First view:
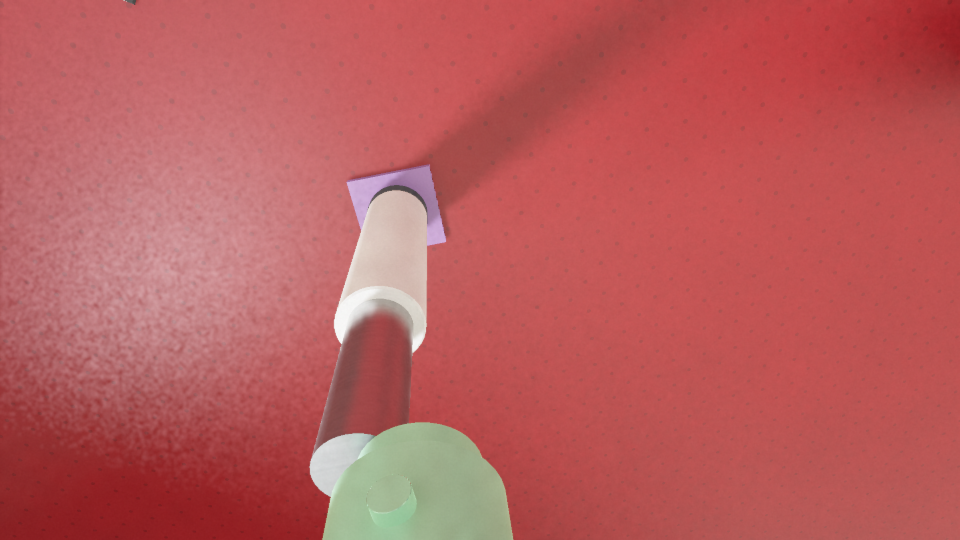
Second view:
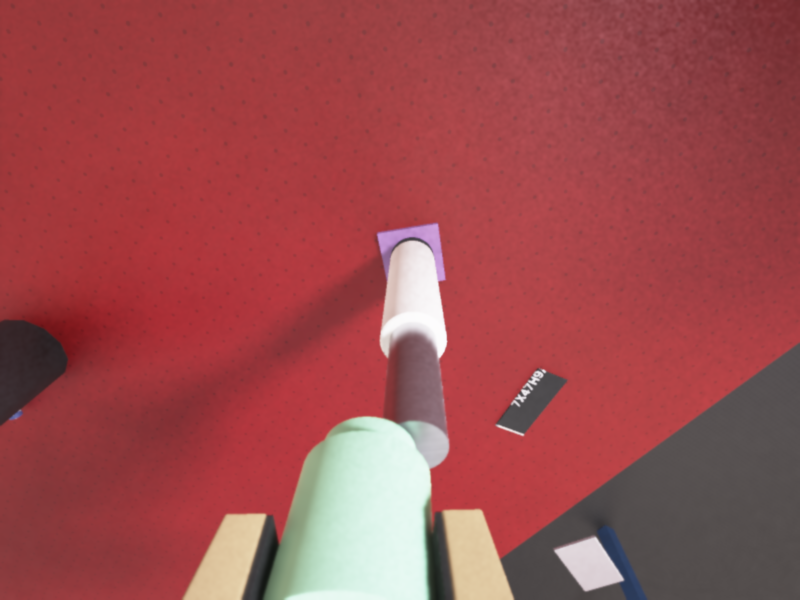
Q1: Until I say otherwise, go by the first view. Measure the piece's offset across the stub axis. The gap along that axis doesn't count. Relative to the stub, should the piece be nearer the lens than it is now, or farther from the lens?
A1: Farther
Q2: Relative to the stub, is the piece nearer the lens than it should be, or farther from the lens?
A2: Nearer
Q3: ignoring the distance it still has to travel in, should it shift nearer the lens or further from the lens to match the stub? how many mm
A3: further from the lens, 1.9 mm
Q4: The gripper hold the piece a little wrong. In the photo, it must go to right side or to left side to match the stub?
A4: Left side
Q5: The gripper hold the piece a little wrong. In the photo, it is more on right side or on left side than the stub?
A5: Right side
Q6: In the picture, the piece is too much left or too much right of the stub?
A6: Too much right
